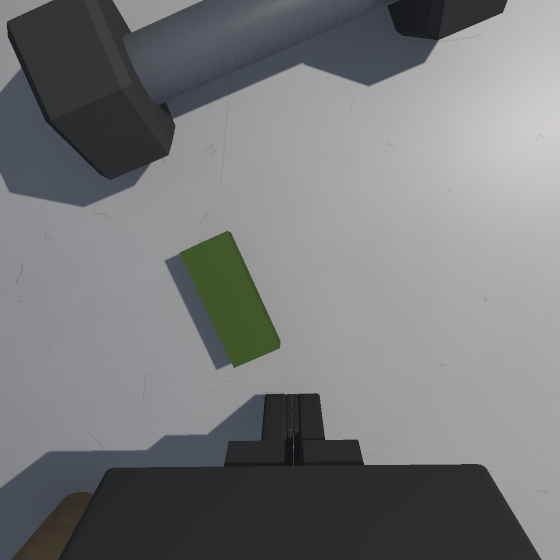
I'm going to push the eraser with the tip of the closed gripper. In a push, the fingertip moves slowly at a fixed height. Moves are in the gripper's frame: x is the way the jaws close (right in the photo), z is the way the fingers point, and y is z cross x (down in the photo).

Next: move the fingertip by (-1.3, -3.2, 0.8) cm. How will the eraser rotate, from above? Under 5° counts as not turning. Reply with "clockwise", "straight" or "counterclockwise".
straight

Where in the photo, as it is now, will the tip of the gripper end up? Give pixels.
(261, 341)
